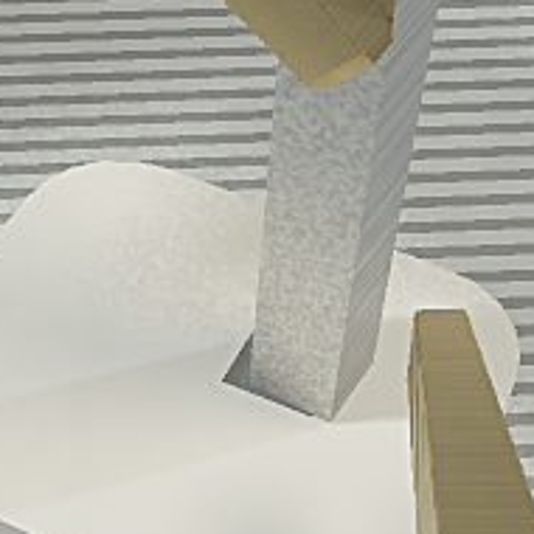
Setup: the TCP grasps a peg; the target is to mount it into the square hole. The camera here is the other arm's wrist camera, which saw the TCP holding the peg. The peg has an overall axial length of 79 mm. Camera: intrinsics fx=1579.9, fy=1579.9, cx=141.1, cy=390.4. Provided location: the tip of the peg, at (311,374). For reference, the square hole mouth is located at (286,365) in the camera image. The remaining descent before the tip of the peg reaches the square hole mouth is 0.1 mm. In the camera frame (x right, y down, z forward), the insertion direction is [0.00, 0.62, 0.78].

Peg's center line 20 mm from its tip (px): (327,257)
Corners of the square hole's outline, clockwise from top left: (262,315), (350,349), (311,417), (221,381)
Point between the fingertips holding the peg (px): (397,21)
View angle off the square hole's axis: 40°
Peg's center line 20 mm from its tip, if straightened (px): (327,257)
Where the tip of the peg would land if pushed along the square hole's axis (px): (311,374)
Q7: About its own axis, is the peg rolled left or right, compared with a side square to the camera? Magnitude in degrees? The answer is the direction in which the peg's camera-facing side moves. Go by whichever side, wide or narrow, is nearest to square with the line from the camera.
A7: Left, 23°
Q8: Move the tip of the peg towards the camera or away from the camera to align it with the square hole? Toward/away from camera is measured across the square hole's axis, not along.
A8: Away
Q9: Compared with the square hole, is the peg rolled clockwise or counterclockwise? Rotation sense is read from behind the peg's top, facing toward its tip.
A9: Clockwise
